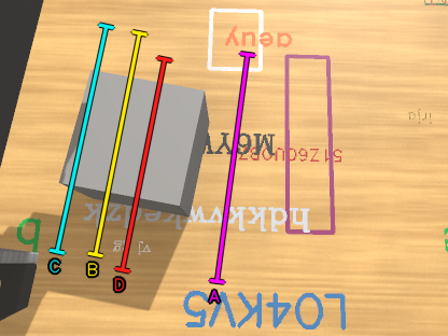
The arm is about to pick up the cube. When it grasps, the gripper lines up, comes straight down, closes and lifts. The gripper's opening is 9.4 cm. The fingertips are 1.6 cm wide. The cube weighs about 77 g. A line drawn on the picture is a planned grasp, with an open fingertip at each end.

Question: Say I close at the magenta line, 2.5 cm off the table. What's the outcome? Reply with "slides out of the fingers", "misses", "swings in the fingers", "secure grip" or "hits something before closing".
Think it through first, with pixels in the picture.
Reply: Open fingertips: [216, 281] and [247, 54]
Way in: clear.
Between the pads: nothing. They close 0.6 cm to the side of it.
Answer: misses
